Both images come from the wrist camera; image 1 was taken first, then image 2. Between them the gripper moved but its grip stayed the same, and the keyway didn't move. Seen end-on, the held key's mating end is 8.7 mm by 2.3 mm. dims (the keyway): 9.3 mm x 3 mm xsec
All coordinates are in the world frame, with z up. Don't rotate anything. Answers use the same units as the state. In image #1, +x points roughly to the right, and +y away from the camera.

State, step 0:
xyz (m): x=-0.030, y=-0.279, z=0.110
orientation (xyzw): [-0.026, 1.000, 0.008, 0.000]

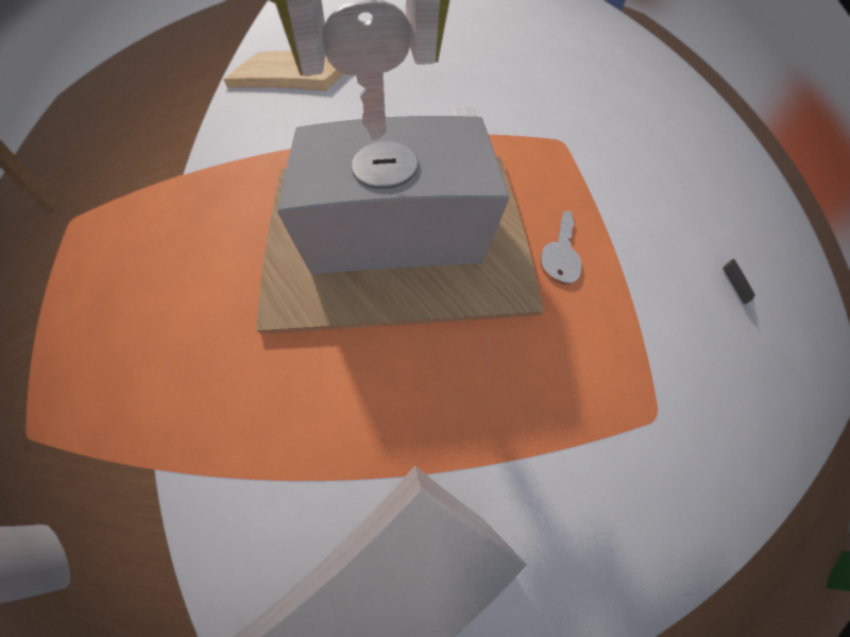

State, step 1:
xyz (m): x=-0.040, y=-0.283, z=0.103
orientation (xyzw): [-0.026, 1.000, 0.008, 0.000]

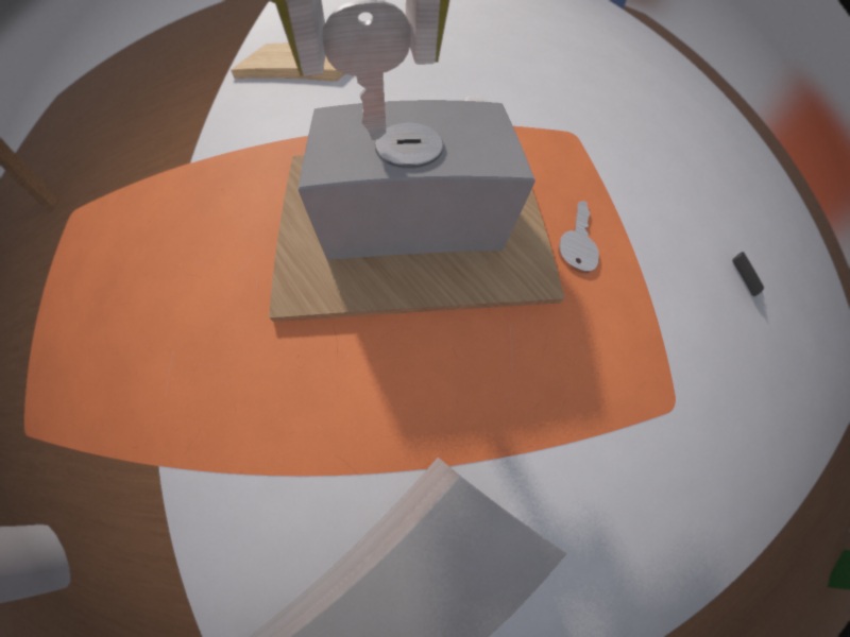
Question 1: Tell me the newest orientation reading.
[-0.026, 1.000, 0.008, 0.000]
